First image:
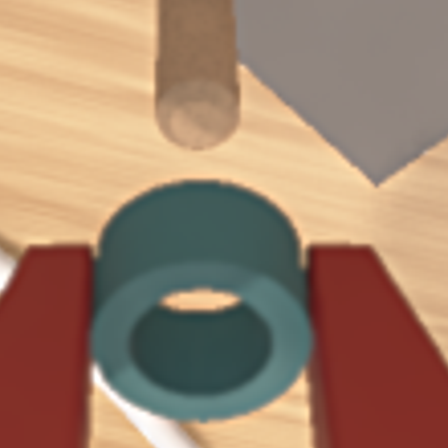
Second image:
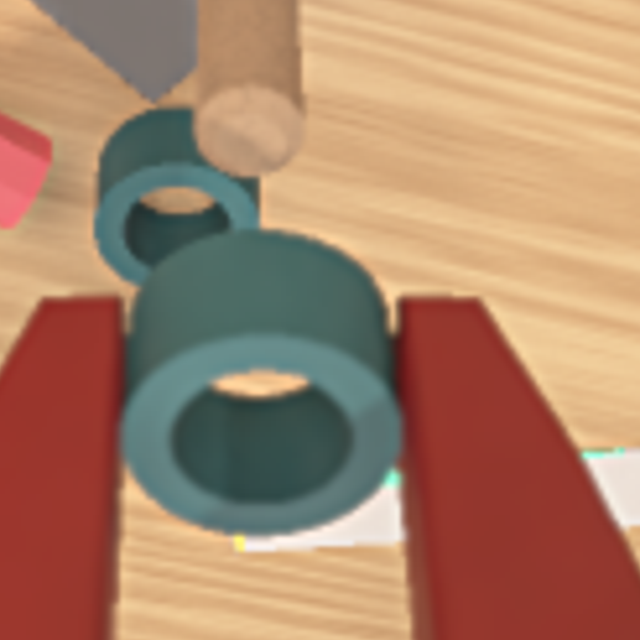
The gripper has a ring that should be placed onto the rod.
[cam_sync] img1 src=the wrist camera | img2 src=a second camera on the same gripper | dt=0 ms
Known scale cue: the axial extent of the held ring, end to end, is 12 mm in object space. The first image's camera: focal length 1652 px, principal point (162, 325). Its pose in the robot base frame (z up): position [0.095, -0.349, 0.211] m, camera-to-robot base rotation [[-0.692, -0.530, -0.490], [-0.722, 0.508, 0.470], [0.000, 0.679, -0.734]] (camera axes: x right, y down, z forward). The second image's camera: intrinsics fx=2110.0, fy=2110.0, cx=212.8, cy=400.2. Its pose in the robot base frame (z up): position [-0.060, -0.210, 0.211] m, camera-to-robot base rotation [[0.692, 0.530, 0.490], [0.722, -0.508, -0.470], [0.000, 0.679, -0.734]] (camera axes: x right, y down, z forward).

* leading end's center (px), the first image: (198, 259)
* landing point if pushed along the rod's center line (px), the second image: (254, 150)
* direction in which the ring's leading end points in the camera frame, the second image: [0.00, -0.68, 0.73]
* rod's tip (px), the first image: (198, 124)
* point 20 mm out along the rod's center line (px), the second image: (254, 297)
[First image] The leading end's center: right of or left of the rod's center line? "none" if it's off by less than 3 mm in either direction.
none
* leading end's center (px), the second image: (258, 330)
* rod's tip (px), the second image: (250, 143)
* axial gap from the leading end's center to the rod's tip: 23.0 mm
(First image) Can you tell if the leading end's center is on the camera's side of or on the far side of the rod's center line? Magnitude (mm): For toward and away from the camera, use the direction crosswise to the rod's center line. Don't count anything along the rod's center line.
camera's side, 0.7 mm
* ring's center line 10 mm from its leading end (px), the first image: (200, 330)
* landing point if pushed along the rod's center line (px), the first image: (195, 119)
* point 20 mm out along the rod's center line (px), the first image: (201, 245)
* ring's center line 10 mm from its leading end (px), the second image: (261, 421)
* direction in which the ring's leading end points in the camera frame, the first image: [0.00, -0.68, 0.73]
